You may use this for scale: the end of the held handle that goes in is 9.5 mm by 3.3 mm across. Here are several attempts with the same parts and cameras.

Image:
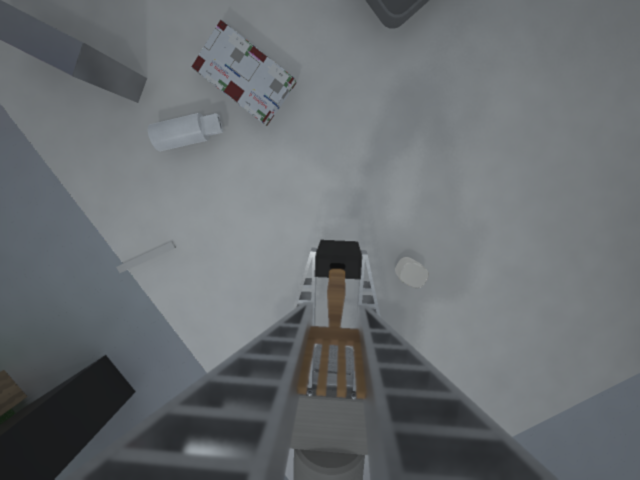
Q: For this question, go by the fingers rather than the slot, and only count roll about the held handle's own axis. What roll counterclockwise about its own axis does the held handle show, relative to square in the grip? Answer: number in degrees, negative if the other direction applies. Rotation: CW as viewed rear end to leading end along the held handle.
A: 0
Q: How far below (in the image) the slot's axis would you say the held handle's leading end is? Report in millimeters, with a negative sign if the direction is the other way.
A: 0
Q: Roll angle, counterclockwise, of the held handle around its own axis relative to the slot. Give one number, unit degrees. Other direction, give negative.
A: 0
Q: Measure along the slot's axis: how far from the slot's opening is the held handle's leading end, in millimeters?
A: Hard to tell from nearly end-on: roughly 0 to 22 mm. A look from the side would help.

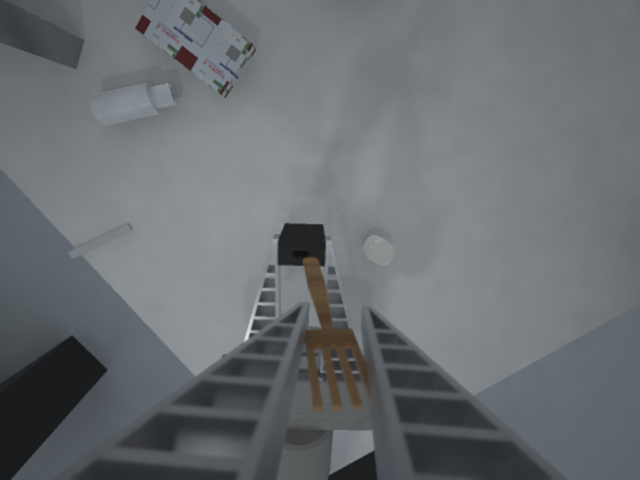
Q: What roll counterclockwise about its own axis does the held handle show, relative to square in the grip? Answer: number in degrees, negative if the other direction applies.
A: 0
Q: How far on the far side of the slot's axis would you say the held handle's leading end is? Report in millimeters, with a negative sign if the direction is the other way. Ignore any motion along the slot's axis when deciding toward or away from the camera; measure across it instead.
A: 1
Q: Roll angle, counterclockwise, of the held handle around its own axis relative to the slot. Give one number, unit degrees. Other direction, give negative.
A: 0
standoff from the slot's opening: 6 mm

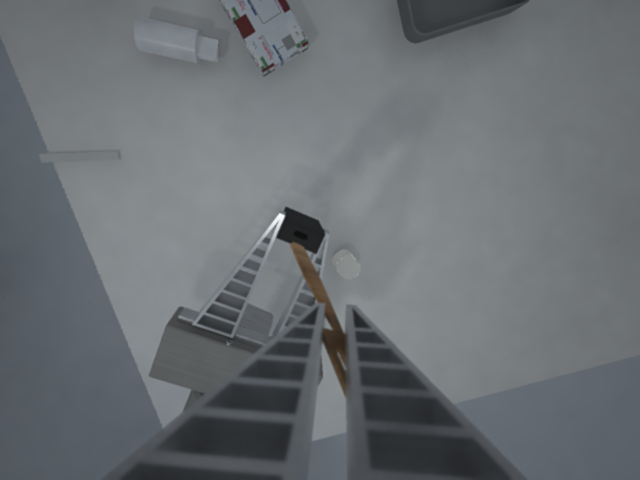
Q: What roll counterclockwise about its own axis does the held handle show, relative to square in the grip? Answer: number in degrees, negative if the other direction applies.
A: -28
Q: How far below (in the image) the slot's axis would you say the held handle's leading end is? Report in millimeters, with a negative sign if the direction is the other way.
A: -1
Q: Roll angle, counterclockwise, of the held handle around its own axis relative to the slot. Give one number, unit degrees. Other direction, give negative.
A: -3
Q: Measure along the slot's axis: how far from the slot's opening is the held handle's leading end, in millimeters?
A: Hard to tell from nearly end-on: roughly 18 to 42 mm. A look from the side would help.

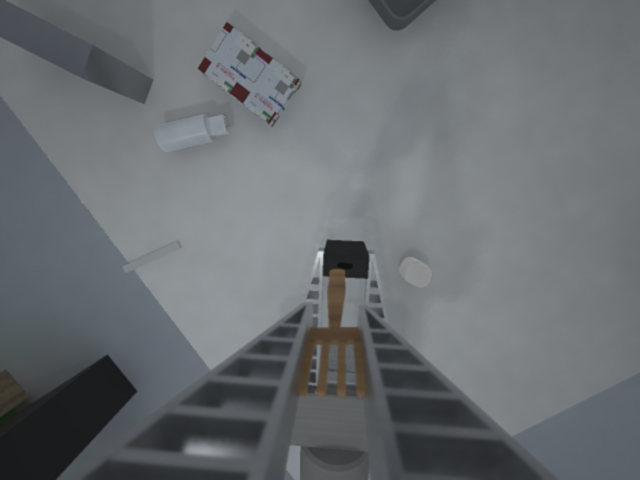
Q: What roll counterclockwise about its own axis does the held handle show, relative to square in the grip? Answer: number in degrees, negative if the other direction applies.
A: 4
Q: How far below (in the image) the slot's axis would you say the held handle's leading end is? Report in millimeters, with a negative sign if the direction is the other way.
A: -1
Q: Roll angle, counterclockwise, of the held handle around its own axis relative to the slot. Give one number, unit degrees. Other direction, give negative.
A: 4
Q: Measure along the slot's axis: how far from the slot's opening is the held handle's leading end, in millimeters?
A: Hard to tell from nearly end-on: roughly 3 to 26 mm. A look from the side would help.
